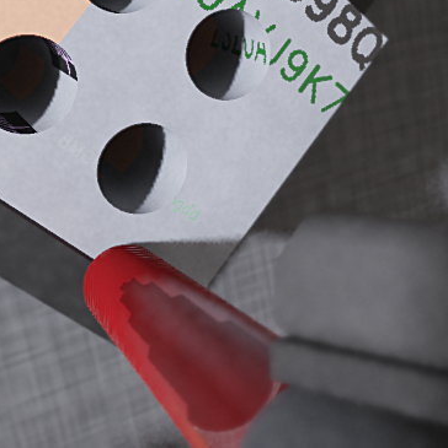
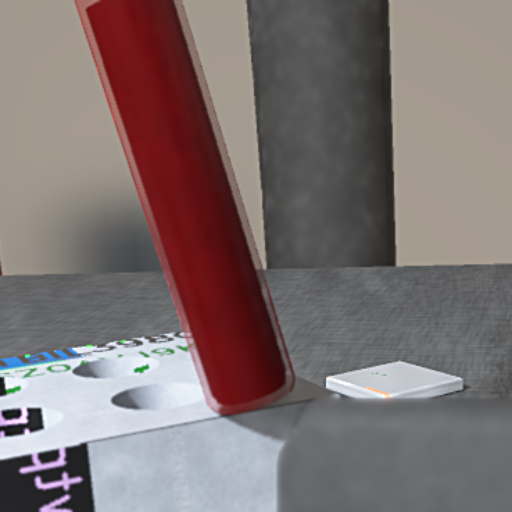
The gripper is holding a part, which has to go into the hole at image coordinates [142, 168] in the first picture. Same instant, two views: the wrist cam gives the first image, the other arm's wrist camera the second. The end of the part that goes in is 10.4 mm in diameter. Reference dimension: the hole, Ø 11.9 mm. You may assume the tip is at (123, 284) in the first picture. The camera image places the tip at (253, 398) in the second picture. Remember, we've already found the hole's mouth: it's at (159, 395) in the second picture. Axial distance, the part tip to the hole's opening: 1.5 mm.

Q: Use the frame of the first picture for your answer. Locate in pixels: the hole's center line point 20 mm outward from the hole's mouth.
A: (201, 214)
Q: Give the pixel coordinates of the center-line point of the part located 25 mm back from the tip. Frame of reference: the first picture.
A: (169, 326)
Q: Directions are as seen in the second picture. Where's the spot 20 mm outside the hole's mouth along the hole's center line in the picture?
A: (144, 230)
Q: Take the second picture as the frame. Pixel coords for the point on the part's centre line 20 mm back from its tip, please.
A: (199, 226)
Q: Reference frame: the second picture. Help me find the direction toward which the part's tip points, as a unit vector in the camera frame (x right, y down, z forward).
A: [0.29, 0.92, 0.27]
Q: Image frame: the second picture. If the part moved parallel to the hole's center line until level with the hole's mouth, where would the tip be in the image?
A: (254, 410)
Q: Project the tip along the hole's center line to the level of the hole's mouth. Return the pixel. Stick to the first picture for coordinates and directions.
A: (120, 279)
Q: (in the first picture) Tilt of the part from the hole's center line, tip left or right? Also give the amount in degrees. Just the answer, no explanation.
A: 6° right
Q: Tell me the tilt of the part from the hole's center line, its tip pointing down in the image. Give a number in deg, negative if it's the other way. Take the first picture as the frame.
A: 12
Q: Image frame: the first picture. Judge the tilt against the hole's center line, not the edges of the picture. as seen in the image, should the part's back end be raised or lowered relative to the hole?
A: it should be lowered.
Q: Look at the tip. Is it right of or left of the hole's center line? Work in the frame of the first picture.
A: Left
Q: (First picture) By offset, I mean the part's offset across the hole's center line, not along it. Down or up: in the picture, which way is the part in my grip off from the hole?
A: down
